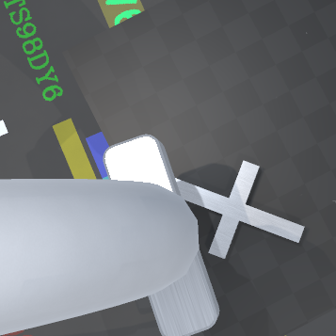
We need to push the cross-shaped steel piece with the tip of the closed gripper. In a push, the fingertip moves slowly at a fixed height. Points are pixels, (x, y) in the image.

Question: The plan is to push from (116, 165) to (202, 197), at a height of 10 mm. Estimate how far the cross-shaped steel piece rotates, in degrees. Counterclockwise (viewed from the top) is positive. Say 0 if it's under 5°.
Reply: 0
